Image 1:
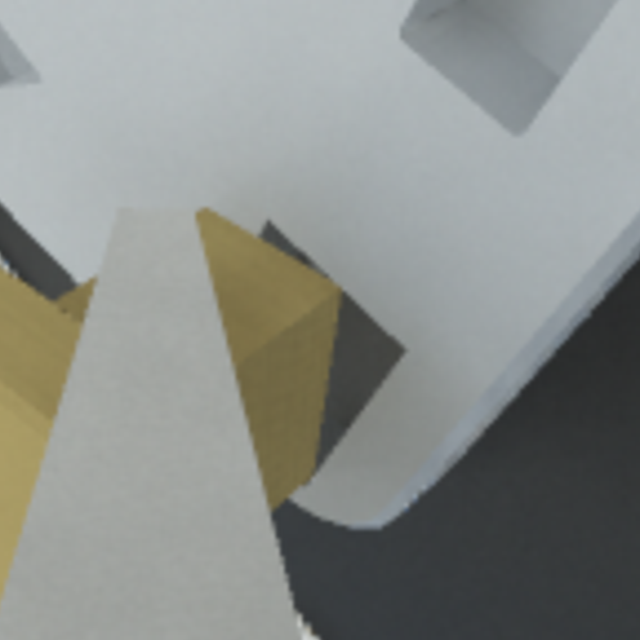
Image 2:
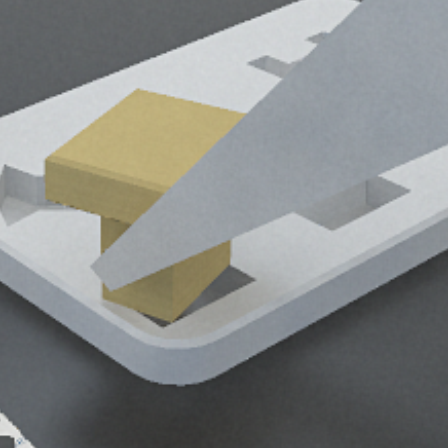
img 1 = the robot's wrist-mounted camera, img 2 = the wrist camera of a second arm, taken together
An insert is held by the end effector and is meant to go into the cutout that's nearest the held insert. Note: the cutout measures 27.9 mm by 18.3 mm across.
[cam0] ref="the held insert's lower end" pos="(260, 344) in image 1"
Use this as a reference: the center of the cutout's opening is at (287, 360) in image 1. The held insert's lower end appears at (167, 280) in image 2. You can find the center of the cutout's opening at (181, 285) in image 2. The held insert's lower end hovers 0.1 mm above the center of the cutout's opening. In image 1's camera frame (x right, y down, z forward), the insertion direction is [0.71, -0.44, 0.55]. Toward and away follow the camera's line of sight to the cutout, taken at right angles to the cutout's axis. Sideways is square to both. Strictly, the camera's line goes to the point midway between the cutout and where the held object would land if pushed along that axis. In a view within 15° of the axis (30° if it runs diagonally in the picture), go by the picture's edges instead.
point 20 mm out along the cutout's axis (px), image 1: (151, 463)
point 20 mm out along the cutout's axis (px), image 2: (182, 207)
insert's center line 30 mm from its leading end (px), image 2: (168, 161)
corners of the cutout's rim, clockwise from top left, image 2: (105, 291), (197, 246), (256, 279), (162, 328)
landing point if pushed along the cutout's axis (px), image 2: (166, 281)
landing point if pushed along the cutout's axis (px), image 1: (261, 344)
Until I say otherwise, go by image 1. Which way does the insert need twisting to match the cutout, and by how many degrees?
Clockwise, 18°
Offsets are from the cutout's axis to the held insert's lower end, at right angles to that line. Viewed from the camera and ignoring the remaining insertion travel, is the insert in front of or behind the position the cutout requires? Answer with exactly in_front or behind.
behind
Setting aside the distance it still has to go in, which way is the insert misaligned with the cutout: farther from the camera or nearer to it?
Farther
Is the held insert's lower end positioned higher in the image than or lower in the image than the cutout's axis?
higher
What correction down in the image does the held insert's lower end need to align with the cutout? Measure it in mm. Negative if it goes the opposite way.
+2.9
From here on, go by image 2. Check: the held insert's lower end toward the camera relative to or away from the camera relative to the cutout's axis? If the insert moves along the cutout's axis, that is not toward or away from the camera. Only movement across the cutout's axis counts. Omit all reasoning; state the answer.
away
